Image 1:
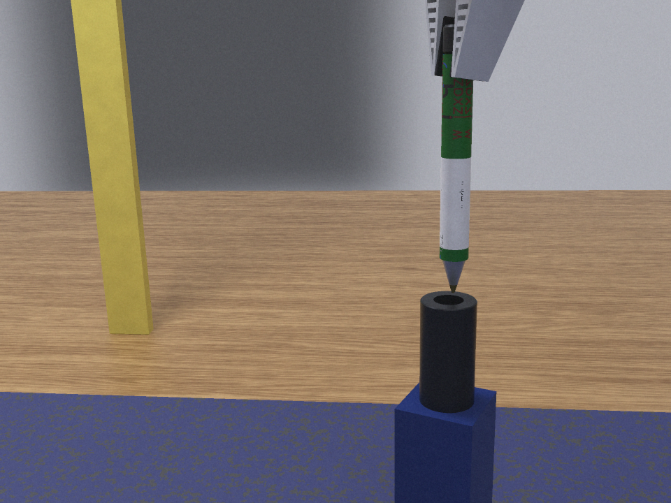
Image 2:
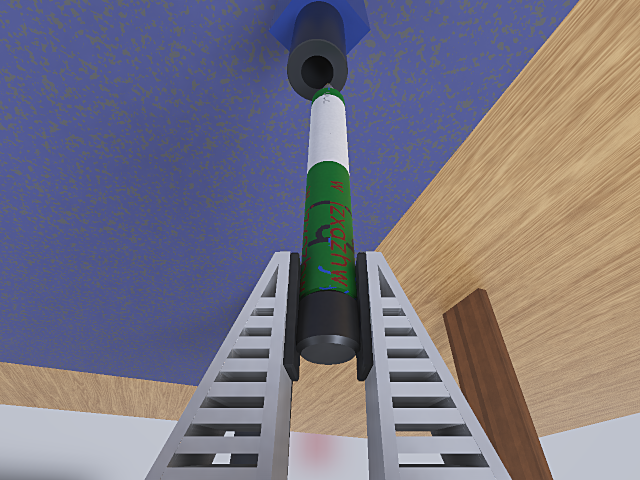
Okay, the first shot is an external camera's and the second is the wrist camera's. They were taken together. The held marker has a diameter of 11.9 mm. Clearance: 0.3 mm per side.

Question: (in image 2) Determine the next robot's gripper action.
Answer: Move the held marker 4.2 mm to the left and 3.8 mm nearer to the camera. Then push it straight in.
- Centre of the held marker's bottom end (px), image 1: x=453, y=292
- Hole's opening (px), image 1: x=448, y=299
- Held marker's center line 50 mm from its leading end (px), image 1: x=455, y=174
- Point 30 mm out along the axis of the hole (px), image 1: x=450, y=229
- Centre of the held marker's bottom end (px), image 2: x=328, y=84
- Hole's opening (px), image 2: x=317, y=72
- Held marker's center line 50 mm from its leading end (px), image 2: x=328, y=163
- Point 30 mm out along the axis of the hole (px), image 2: x=315, y=113
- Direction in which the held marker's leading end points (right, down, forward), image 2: [0.00, -0.76, 0.65]
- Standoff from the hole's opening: 1.3 mm
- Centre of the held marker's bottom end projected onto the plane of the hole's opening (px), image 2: x=328, y=83
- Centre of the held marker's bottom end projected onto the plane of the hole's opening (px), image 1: x=453, y=295
